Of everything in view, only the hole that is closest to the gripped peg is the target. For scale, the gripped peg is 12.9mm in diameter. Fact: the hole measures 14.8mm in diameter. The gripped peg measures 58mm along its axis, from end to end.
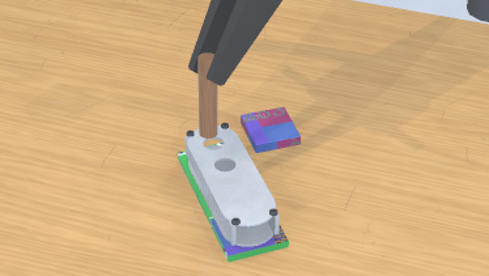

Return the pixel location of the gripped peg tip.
x=208, y=133
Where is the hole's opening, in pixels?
x=213, y=143
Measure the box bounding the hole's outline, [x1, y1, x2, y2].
[203, 136, 223, 149]
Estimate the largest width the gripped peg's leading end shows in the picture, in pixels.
19
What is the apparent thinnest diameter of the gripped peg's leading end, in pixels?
11
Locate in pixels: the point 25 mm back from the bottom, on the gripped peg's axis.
x=208, y=102
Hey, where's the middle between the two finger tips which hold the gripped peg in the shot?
x=204, y=77
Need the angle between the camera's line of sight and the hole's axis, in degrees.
52
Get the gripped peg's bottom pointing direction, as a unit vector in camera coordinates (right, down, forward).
[0.00, 0.72, 0.69]
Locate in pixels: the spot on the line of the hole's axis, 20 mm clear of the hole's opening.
x=212, y=120
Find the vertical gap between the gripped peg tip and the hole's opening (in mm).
11.0
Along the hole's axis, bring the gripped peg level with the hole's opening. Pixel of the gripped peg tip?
x=208, y=145
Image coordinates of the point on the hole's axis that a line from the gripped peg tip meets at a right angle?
x=213, y=130
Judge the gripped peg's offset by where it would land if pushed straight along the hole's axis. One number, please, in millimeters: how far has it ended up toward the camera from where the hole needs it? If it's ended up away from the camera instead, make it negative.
+2.7 mm
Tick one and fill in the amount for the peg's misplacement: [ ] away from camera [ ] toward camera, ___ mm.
Toward camera, 2.7 mm
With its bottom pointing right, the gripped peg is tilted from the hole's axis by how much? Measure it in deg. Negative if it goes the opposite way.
-1
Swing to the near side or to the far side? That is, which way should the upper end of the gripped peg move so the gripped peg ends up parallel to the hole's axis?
Near side
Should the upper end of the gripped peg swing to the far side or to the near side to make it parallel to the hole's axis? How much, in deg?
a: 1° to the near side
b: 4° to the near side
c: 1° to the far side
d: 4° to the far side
b
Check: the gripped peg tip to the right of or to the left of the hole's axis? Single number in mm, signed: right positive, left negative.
-3.4
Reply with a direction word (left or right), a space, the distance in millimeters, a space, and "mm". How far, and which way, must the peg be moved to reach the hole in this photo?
right 3.4 mm
